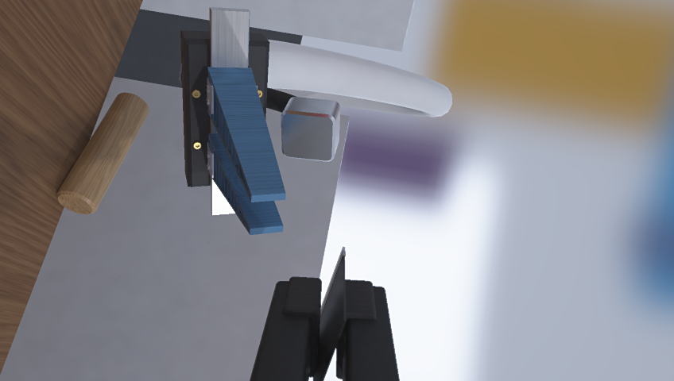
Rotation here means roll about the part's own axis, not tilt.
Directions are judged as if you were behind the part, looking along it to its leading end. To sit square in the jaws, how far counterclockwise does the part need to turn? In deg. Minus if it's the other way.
16

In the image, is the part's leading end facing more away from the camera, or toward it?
Away

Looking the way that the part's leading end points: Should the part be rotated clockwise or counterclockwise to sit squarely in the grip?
Counterclockwise

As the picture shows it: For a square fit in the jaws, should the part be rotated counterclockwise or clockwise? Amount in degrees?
16° counterclockwise
